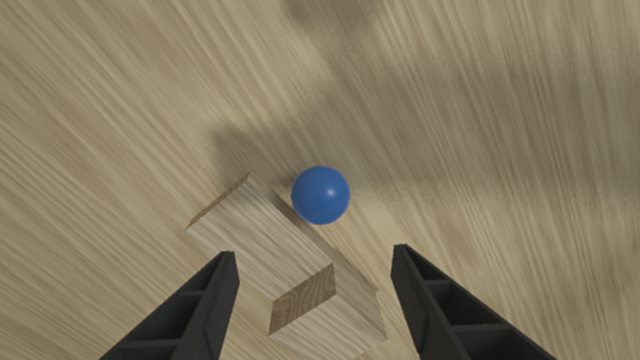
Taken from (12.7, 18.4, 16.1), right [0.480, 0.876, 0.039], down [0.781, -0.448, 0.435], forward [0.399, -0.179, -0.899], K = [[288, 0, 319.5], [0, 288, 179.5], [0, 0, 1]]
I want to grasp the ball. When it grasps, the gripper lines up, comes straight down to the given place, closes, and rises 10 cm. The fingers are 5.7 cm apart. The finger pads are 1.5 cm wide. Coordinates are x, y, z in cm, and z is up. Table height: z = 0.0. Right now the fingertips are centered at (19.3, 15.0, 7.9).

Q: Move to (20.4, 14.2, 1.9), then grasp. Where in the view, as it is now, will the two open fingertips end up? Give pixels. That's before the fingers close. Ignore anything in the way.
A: (260, 210) and (359, 206)

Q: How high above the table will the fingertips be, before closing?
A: 1.9 cm

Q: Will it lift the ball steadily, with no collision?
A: Yes

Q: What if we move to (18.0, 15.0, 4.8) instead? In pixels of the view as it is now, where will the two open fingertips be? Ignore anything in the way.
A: (235, 197) and (362, 193)

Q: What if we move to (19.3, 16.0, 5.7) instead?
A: (268, 221) and (399, 216)

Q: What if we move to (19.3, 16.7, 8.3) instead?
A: (277, 254) and (440, 247)

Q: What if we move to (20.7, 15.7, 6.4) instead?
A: (277, 256) and (409, 251)

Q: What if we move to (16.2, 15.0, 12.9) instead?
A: (63, 356) and (399, 340)

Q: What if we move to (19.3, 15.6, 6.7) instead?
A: (257, 239) and (398, 234)

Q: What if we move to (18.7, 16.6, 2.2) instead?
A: (279, 169) and (387, 166)

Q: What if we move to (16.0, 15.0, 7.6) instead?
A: (179, 194) and (351, 188)
